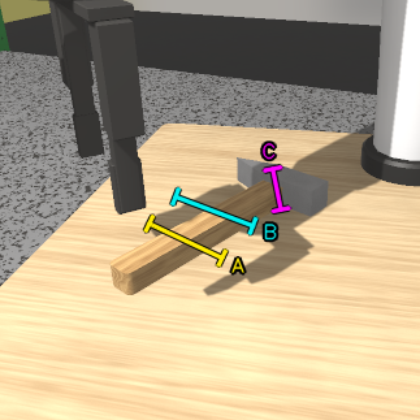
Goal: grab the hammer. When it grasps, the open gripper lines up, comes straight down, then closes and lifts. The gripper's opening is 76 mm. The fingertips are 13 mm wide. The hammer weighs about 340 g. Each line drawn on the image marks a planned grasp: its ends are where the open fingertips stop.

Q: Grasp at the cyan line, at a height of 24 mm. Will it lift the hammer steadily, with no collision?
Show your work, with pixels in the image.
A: Open fingertips: (175, 196) and (252, 225)
Way in: clear.
Between the pads: nothing. They close 6 mm short of it.
Answer: No
